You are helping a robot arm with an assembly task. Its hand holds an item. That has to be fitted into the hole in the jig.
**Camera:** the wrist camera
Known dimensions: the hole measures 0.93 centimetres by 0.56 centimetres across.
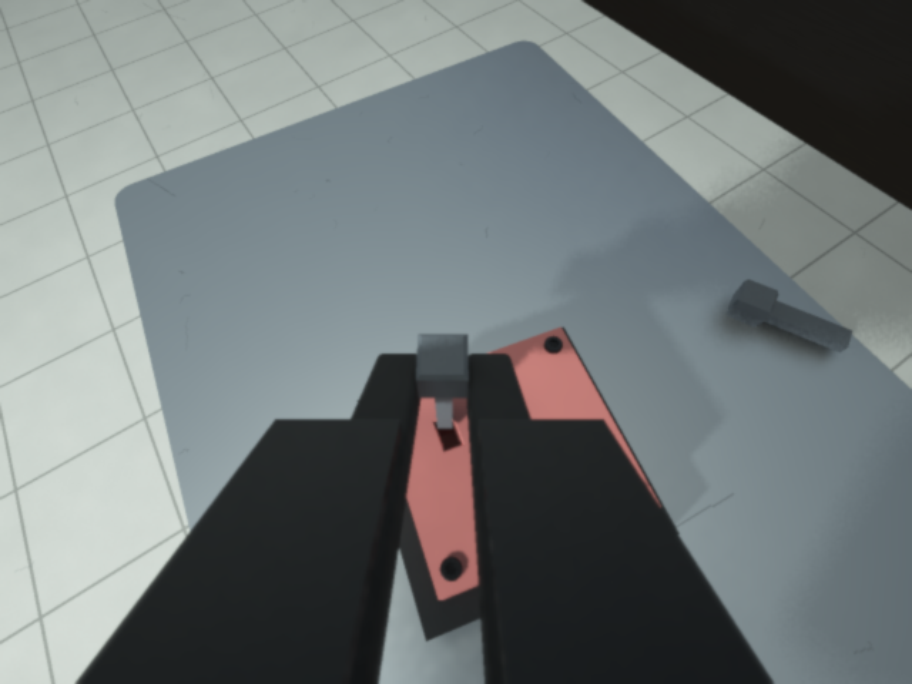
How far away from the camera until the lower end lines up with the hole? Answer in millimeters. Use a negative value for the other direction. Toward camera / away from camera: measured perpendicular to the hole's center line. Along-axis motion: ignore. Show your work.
Lower end at [445, 414], hole at [448, 432]
Gap along the axis ≈ 2.1 mm
Pushed straight in, it lands at [445, 416]
Its miss has a component of 15.9 px away from the camera
Scale that way ≈ 3.21 px/mm
Offset = 15.9 / 3.21 = 5.0 mm
Answer: -5.0
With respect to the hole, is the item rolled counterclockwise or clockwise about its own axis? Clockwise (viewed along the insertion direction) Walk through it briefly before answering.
Across its lower end, its midline runs from [437, 414] to [452, 414]
Matched to the hole, that would run from [438, 417] to [452, 412]
So it's rolled about 20° clockwise
Answer: Clockwise
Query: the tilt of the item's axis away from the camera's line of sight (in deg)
19°
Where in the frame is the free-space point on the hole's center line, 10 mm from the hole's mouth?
[446, 421]
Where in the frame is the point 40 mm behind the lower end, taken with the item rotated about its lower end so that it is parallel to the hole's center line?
[432, 354]
